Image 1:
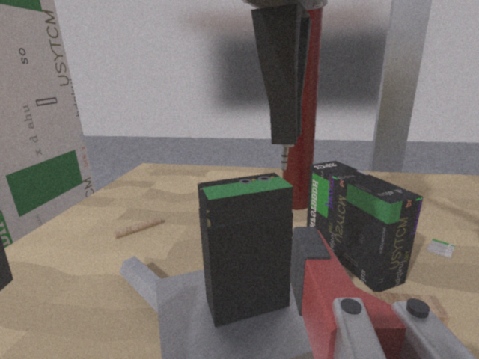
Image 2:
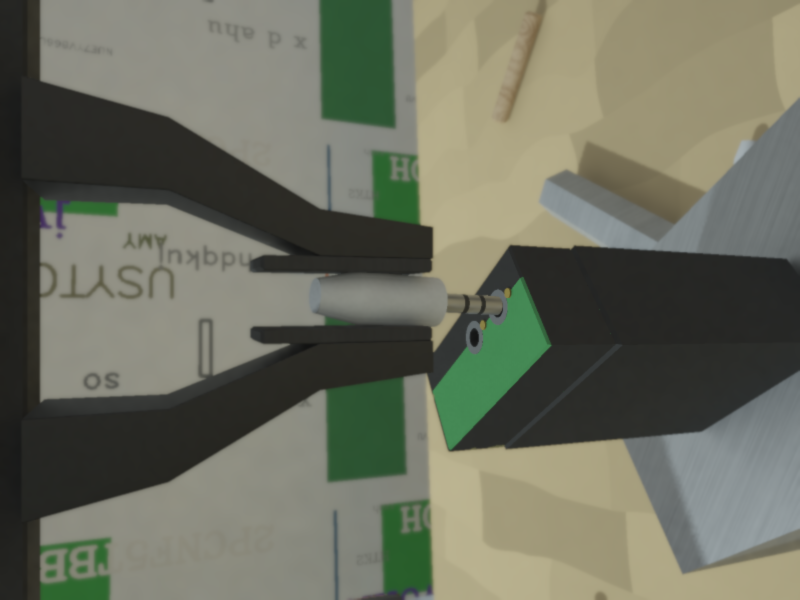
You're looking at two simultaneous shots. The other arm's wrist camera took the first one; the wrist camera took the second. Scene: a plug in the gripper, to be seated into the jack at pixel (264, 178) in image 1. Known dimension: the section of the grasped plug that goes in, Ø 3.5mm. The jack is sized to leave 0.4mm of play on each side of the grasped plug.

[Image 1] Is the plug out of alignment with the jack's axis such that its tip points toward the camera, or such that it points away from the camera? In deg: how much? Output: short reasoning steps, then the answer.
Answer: Tip at x=283, y=169
10 mm back along its center line: x=285, y=152
If it were straight, that would be at x=283, y=152
The difference has a component of 0.1 px away from the camera
At about 0.5 px/mm, that's 0.1 / 0.5 = 0.2 mm
Its rear end leans asin(0.2 / 10) = 1° that way, so its tip points toward the camera
Answer: Toward, 1°
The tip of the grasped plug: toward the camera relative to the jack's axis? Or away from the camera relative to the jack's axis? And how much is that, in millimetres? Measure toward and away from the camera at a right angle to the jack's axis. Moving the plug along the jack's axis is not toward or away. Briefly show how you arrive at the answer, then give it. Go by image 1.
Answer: Image 1: tip at x=283, y=169, jack at x=264, y=178
Image 2: tip at x=499, y=305, jack at x=497, y=307
Let g be the gap along the axis, d the offset away from image 1's camera, and s the offset to the right in image 1
s ≈ 10.5 mm
In image 1 it looks 5.2 mm out along the axis: 0.93 g + 0.36 d - 0.01 s = 5.2
In image 2 it looks -0.3 mm across the axis (down is positive): -0.98 d - 0.2 s = -0.3
Solving: g = 6.4 mm, d = -1.8 mm
Answer: Toward, 1.8 mm
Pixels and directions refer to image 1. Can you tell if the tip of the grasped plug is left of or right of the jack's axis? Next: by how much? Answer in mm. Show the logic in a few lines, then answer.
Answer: Tip at x=283, y=169, jack at x=264, y=178
Gap along the axis ≈ 6.4 mm
Pushed straight in, it lands at x=282, y=180
Its miss has a component of 18.5 px right
Scale that way ≈ 1.77 px/mm
Offset = 18.5 / 1.77 = 10.5 mm
Answer: Right, 10.5 mm
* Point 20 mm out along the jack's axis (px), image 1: x=264, y=144
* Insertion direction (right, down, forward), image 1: [0.03, 0.93, 0.36]
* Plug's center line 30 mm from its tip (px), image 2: x=350, y=297
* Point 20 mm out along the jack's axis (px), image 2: x=409, y=306
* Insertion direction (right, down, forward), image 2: [0.92, 0.02, 0.39]
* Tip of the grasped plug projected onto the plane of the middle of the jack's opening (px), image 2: x=527, y=306
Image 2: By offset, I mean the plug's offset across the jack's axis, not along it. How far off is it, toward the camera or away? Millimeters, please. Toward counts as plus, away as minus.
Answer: +10.6 mm
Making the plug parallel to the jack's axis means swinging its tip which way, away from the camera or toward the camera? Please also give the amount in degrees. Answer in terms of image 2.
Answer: Toward, 4°
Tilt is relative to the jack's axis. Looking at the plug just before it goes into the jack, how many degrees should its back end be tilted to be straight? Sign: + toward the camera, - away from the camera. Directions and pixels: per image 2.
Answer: -4°
